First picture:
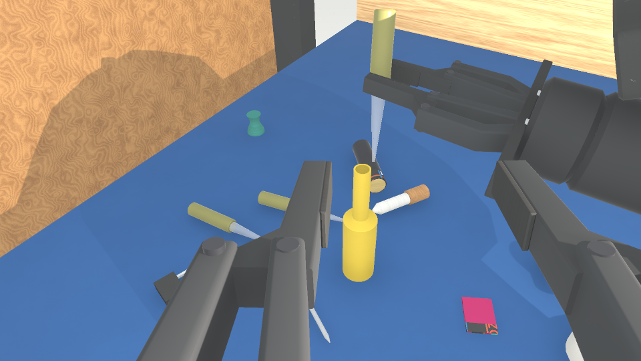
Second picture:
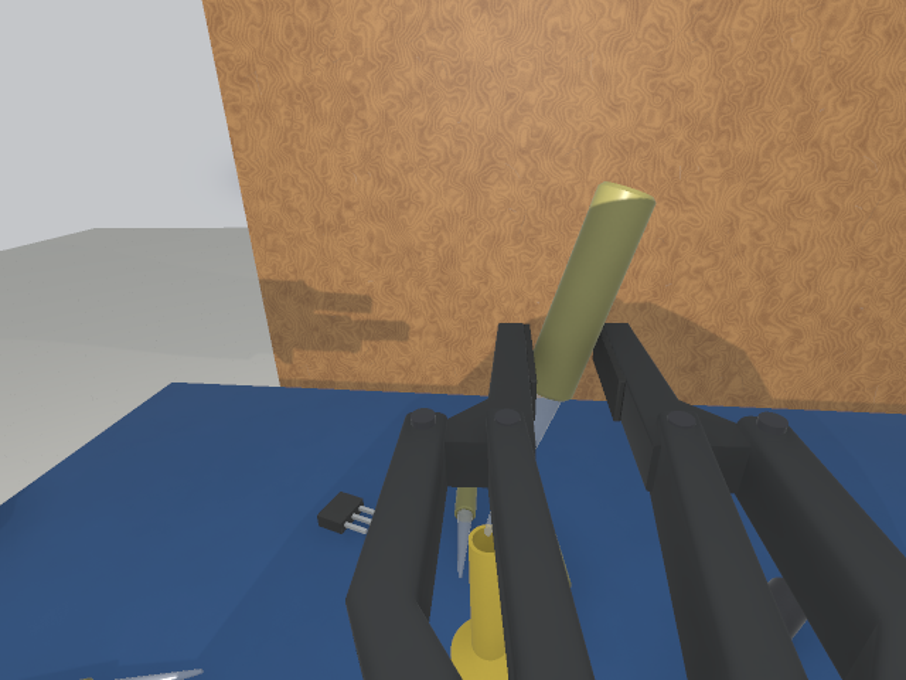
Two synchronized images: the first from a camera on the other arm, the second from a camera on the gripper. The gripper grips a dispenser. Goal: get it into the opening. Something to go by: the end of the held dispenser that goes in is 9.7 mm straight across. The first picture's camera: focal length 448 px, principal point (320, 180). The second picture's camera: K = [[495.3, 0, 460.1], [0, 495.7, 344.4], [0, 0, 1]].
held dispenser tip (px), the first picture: (373, 161)
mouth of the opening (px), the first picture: (362, 169)
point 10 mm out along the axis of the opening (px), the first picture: (362, 158)
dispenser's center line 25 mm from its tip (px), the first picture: (376, 126)
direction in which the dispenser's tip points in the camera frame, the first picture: [-0.03, 0.93, 0.36]
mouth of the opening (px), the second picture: (488, 539)
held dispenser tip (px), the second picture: (487, 533)
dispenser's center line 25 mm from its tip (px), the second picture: (516, 461)
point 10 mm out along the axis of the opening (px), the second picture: (488, 515)
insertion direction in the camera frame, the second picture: [0.03, 0.91, 0.41]
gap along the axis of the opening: 10.7 mm
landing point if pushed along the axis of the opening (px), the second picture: (487, 560)
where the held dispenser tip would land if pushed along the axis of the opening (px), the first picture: (372, 173)

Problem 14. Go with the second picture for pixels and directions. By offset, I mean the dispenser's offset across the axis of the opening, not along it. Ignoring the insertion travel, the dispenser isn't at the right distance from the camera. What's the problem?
It's too close to the camera.

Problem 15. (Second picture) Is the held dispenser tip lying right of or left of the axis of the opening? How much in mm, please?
0.5 mm left

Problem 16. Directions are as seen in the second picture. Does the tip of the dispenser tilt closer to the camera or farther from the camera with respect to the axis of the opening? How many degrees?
7° closer

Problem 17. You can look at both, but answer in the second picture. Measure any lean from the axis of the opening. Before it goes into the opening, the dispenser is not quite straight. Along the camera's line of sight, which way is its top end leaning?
Away from the camera

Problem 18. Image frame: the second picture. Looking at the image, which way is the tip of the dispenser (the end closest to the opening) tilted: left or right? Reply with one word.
left
